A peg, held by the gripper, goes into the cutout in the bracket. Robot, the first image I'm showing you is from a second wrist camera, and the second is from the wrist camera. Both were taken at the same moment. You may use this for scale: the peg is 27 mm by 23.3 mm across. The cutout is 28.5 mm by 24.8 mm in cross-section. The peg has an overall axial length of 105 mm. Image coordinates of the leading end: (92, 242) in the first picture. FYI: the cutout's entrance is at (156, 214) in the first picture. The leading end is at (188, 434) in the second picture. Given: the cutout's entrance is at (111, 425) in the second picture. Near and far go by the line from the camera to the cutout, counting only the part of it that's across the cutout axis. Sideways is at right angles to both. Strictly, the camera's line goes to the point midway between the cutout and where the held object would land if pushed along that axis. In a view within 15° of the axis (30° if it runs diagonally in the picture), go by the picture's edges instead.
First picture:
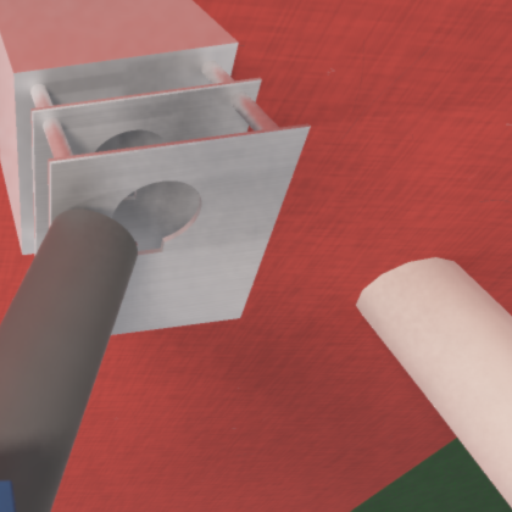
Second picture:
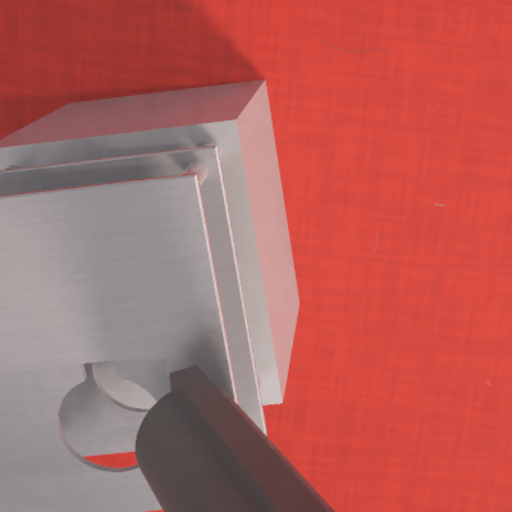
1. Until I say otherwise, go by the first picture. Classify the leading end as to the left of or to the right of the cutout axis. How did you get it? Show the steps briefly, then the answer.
Leading end at (92, 242), cutout at (156, 214)
Gap along the axis ≈ 6.5 mm
Pushed straight in, it lands at (86, 224)
Its miss has a component of 67.9 px left
Scale that way ≈ 3.75 px/mm
Offset = 67.9 / 3.75 = 18.1 mm
Answer: Left

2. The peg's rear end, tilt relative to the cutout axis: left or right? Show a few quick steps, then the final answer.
Leading end at (92, 242)
50 mm back along its center line: (18, 415)
If it were straight, that would be at (166, 437)
The difference has a component of 127.8 px left
At about 4.98 px/mm, that's 127.8 / 4.98 = 25.7 mm
Its rear end leans asin(25.7 / 50) = 31° that way, so its leading end points right
Answer: Left

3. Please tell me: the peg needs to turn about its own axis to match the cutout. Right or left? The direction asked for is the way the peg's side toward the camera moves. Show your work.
Across its leading end, its midline runs from (51, 226) to (136, 258)
Matched to the cutout, that would run from (51, 229) to (137, 255)
So it's rolled about 6° right
Answer: Left

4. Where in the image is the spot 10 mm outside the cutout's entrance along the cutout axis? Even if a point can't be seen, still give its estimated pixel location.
(170, 242)

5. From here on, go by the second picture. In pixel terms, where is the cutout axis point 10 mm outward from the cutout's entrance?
(96, 454)

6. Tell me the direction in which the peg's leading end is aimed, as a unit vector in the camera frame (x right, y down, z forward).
[-0.52, -0.12, 0.85]

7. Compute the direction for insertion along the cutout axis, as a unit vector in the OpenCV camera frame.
[0.02, -0.23, 0.97]

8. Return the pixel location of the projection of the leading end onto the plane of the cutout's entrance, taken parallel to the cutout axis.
(195, 416)
